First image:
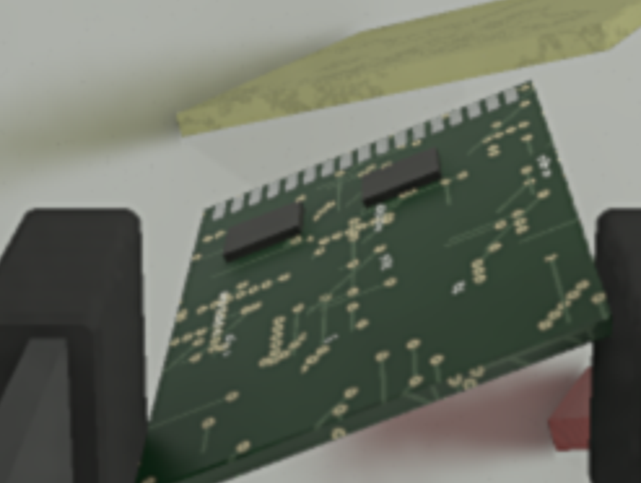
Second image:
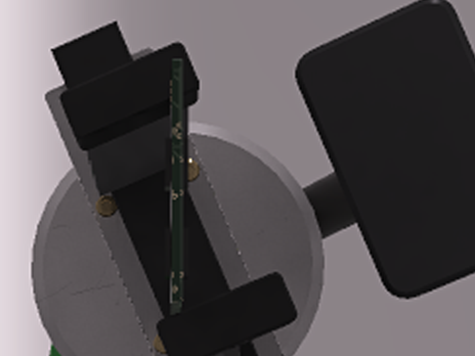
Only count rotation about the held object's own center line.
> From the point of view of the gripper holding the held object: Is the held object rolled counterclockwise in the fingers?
Yes

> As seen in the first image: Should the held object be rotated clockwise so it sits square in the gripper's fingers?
Yes

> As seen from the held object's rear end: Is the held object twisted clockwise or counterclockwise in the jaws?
Counterclockwise
